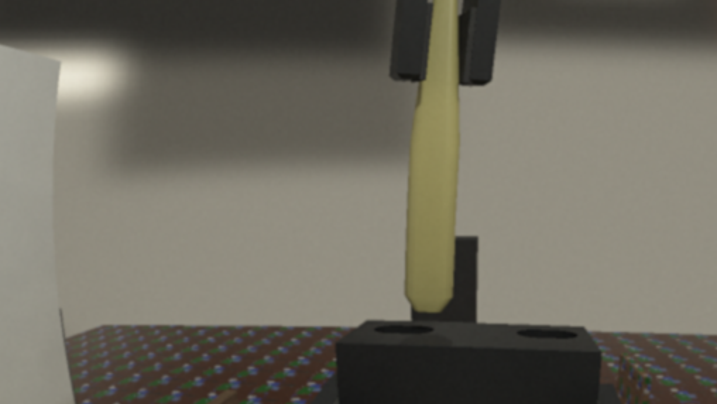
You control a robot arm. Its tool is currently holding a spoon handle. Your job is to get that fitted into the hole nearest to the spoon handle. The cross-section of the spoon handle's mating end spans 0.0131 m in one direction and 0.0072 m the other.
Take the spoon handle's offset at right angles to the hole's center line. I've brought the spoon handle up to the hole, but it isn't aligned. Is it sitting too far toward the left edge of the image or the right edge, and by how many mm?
The right edge, 6.6 mm

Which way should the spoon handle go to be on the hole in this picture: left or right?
left

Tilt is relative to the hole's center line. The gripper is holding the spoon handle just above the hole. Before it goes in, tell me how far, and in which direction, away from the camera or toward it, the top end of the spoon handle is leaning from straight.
4 degrees, toward the camera
